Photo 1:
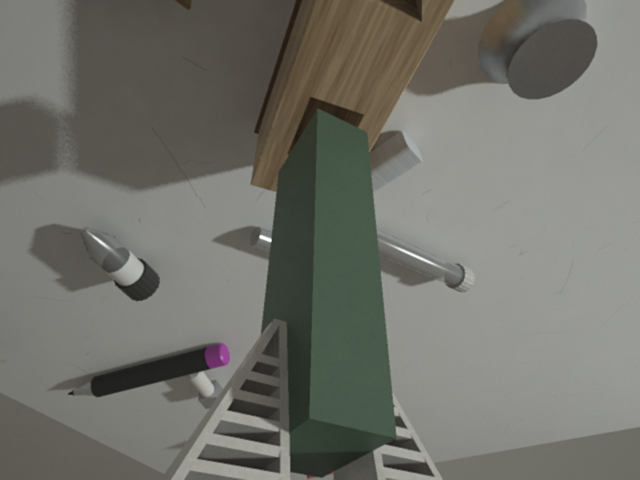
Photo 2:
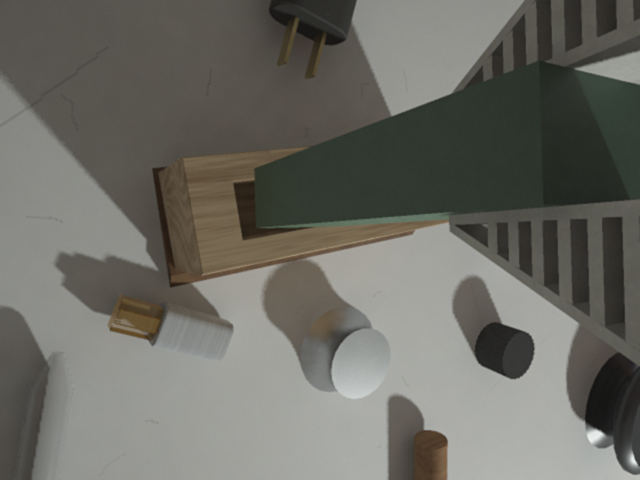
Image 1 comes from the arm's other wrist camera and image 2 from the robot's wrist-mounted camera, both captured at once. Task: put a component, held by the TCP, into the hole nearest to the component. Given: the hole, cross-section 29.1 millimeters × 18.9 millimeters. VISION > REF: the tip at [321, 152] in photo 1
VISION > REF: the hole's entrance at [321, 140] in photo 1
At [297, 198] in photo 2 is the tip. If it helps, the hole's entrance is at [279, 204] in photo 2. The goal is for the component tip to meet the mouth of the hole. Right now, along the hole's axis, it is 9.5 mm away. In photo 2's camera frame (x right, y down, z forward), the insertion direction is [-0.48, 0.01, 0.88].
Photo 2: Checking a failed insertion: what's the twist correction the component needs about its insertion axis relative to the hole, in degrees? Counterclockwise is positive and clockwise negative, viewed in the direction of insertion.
8°
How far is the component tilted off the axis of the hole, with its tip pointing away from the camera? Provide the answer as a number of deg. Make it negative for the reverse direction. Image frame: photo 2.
0
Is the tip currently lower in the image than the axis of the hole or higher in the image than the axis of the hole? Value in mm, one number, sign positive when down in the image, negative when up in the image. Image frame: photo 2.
-0.8
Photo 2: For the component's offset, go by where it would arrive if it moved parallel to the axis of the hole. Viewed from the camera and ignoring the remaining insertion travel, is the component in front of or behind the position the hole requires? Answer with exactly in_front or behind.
behind
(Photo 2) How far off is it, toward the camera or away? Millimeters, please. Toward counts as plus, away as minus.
-1.9 mm
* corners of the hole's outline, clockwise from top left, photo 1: [310, 96], [364, 114], [331, 178], [283, 163]
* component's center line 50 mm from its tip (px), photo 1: [319, 273]
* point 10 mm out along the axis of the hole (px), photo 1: [321, 158]
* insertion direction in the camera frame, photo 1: [0.02, -0.74, 0.67]
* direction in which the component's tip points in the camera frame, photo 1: [0.02, -0.74, 0.68]
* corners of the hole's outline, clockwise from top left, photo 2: [232, 180], [313, 171], [321, 225], [242, 240]
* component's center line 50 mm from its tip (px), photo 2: [400, 179]
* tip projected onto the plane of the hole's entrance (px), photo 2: [284, 201]
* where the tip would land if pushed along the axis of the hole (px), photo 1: [321, 135]
